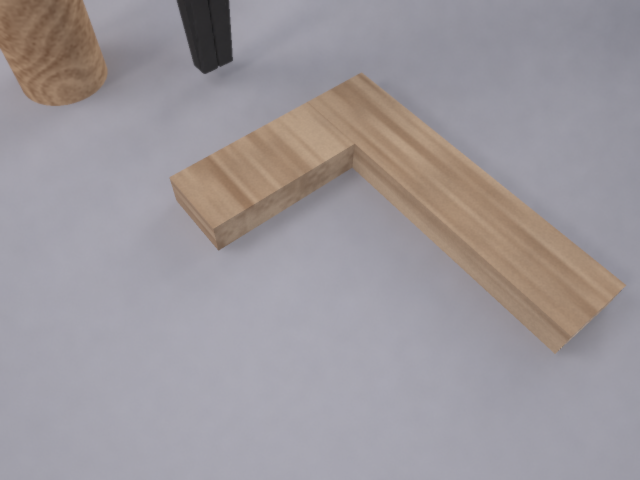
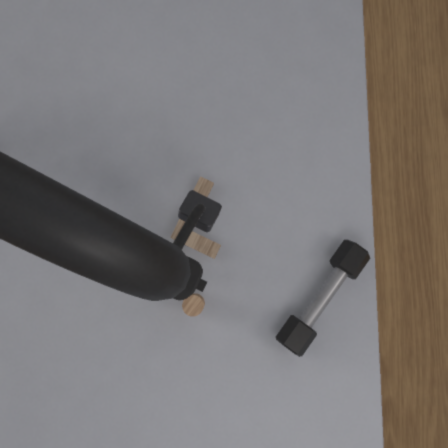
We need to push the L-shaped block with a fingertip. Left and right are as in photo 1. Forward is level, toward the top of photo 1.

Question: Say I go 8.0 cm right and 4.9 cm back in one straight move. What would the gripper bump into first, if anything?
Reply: The L-shaped block
